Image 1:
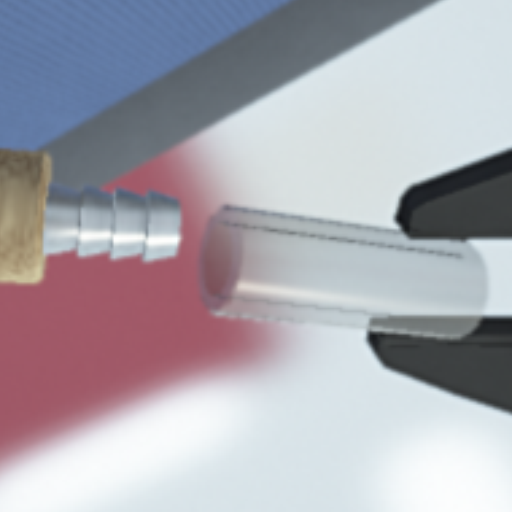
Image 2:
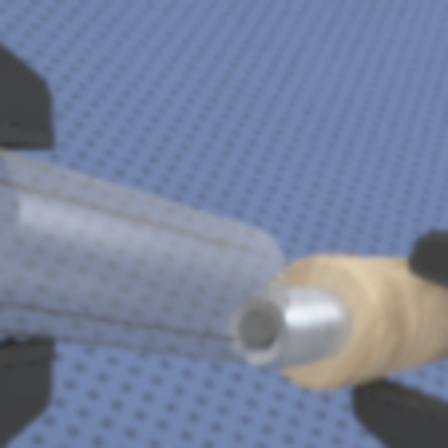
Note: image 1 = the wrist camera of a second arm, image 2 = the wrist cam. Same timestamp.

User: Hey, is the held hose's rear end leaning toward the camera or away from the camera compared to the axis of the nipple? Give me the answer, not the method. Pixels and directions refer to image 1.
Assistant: away

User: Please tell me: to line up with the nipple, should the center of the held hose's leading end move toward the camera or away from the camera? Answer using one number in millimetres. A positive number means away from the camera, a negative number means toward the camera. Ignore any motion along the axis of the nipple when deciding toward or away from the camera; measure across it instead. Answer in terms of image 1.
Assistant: -1.6

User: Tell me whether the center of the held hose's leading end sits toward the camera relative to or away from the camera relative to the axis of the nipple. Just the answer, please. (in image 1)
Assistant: away
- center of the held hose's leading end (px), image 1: (217, 259)
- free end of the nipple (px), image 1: (176, 227)
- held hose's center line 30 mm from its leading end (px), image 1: (446, 287)
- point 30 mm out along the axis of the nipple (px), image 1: (444, 246)
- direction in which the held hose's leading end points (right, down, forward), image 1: [-0.96, -0.13, -0.25]
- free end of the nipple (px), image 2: (257, 330)
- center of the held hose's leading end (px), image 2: (234, 293)
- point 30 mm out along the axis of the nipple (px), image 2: (58, 354)
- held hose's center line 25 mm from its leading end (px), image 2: (19, 247)
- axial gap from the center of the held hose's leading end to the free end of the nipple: 5.0 mm
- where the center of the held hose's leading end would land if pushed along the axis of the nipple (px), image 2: (259, 292)
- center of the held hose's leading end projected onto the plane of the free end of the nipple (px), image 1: (172, 256)

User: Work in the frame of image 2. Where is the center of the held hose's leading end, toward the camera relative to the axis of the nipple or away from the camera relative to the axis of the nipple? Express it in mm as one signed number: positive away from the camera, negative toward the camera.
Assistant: -0.5
